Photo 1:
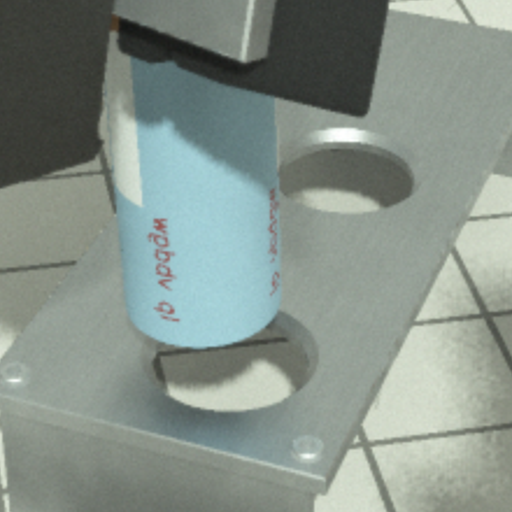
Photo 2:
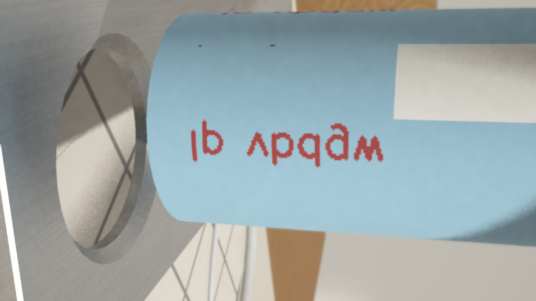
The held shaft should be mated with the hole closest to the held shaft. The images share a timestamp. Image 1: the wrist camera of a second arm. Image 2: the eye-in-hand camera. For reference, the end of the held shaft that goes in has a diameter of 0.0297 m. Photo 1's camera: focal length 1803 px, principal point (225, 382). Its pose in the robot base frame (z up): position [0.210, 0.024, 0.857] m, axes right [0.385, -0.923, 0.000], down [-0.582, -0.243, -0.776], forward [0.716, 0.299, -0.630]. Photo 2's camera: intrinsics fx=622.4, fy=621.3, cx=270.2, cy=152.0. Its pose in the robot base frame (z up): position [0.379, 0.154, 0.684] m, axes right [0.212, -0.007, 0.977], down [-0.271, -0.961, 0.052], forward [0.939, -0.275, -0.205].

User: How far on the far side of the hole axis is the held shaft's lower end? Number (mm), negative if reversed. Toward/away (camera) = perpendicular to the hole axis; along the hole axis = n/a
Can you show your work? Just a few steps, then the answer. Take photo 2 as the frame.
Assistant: Photo 2: tip at (192, 118), hole at (118, 149)
Photo 1: tip at (203, 297), hole at (229, 353)
Let g be the gap along the axis, d the offset away from photo 2's camera, and s the offset downward in photo 2
s ≈ -5.1 mm
In photo 2 it looks 10.1 mm out along the axis: 0.9 g + 0.43 d + 0.01 s = 10.1
In photo 1 it looks -5.0 mm across the axis (right is positive): 0.61 d + 0.79 s = -5.0
Solving: g = 12.0 mm, d = -1.6 mm
Answer: -1.6

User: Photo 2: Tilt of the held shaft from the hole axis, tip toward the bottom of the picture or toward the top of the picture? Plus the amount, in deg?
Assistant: down, 1°

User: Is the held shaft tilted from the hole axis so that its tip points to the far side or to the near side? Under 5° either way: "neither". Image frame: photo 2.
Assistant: neither
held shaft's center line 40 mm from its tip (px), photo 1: (192, 117)
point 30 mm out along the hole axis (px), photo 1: (229, 224)
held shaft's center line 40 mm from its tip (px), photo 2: (484, 126)
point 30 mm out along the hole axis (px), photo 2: (315, 159)
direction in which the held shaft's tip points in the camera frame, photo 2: [-0.97, -0.04, 0.25]
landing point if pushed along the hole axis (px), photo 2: (114, 115)
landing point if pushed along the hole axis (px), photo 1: (203, 347)

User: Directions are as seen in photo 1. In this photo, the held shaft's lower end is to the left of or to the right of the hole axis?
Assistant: left

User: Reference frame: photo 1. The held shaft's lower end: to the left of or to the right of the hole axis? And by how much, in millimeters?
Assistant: left, 5.0 mm
